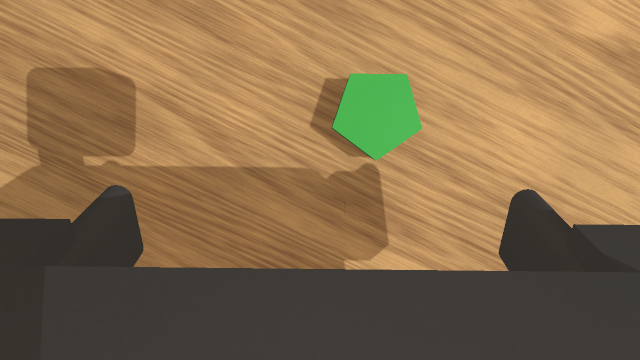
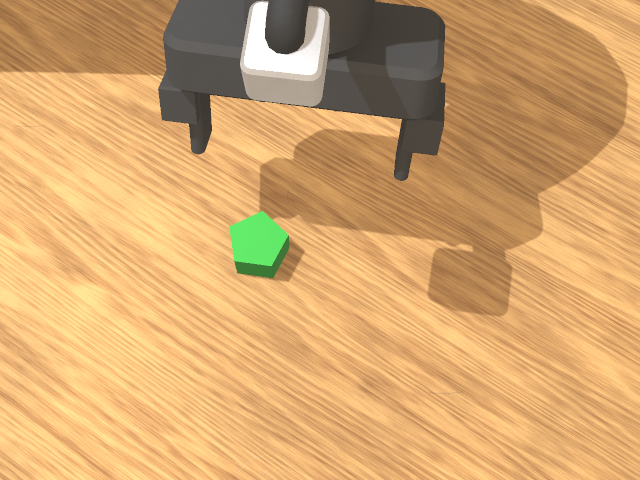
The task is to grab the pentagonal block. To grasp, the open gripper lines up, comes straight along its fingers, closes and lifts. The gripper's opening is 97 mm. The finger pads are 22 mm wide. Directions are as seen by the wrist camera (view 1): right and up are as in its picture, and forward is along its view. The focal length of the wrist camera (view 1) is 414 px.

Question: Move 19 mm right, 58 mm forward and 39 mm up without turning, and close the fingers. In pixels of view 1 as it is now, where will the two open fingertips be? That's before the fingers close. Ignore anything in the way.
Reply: [248, 110] and [486, 113]

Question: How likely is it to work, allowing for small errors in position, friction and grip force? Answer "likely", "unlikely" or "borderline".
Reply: likely
